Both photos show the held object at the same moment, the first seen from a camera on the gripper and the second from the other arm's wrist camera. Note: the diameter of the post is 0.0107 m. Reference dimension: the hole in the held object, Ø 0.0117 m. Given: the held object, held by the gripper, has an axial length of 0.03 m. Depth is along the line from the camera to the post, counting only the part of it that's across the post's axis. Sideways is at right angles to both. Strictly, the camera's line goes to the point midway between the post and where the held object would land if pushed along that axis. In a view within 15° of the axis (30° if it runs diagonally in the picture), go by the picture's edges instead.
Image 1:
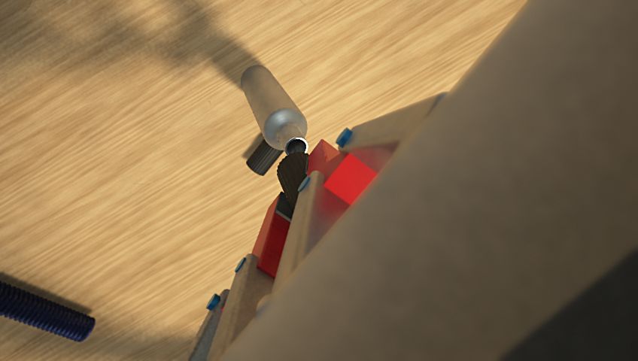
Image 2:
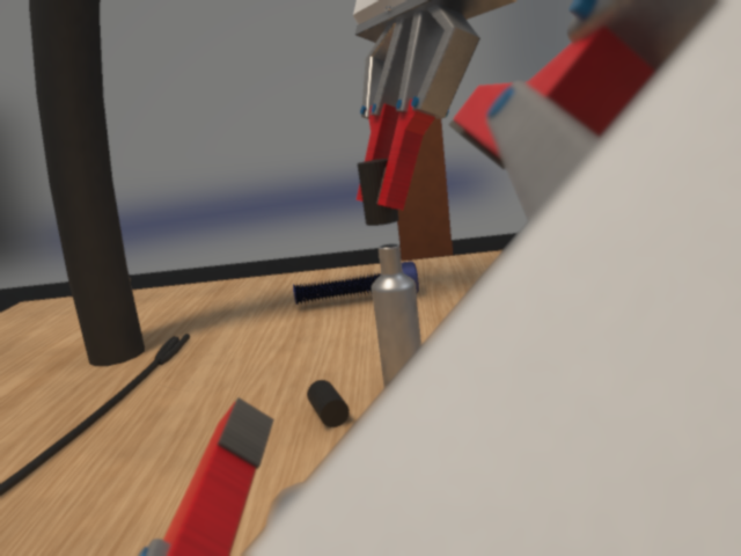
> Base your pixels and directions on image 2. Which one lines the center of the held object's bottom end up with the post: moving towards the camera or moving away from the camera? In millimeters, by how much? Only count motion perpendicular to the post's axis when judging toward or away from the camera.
Towards, 4.6 mm
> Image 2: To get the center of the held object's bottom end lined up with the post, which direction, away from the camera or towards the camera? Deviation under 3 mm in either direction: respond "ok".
Towards
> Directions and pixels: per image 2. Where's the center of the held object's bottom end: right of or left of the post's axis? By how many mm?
Left, 1.8 mm
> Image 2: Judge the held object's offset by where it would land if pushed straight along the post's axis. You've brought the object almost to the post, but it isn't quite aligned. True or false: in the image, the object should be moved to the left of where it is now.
False
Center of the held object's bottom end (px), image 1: (296, 169)
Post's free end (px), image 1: (296, 148)
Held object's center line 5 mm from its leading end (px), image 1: (300, 176)
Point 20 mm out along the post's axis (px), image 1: (310, 170)
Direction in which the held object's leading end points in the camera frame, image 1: [-0.32, -0.54, 0.78]
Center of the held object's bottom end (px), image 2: (382, 222)
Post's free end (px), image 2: (388, 246)
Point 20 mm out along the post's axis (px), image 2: (384, 206)
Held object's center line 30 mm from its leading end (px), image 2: (374, 161)
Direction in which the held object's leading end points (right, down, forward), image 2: [0.13, 0.95, 0.27]
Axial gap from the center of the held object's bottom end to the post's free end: 11.5 mm
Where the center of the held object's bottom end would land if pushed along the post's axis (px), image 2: (385, 244)
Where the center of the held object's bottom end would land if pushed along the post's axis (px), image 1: (289, 156)
